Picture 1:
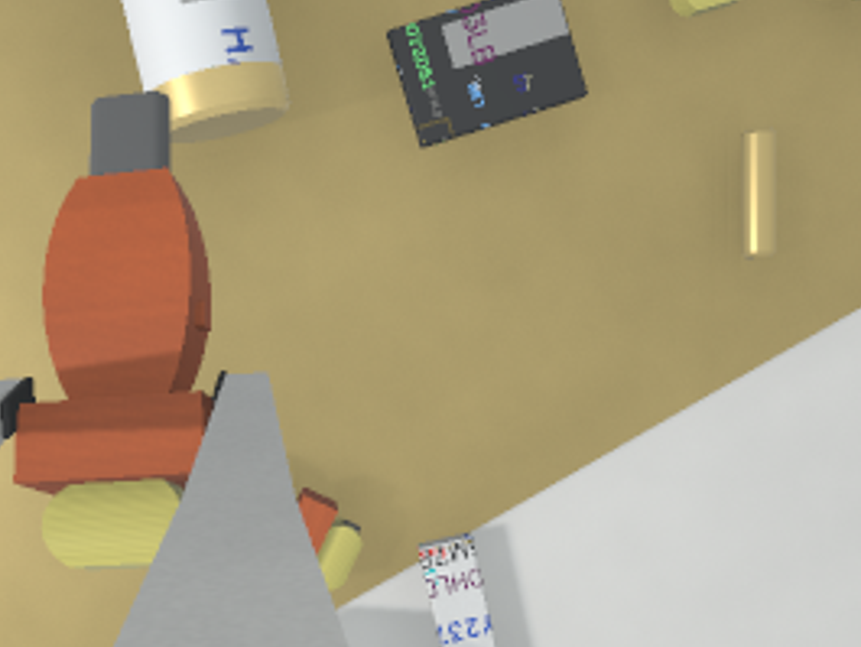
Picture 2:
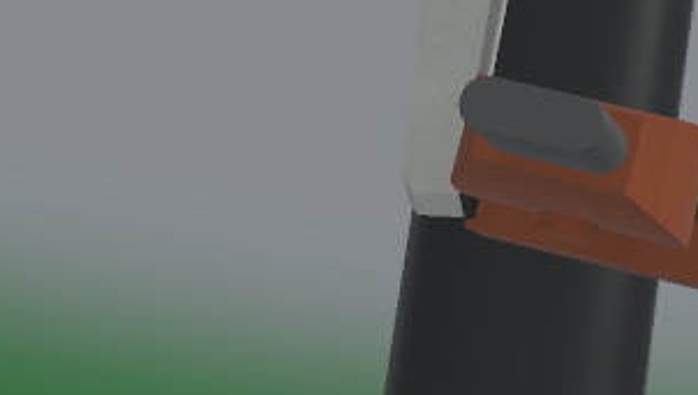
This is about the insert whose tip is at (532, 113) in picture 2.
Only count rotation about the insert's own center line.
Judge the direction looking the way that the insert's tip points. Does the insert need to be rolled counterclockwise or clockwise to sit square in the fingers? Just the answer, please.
clockwise
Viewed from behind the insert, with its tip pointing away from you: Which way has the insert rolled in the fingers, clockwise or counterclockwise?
counterclockwise
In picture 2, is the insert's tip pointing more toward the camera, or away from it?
toward
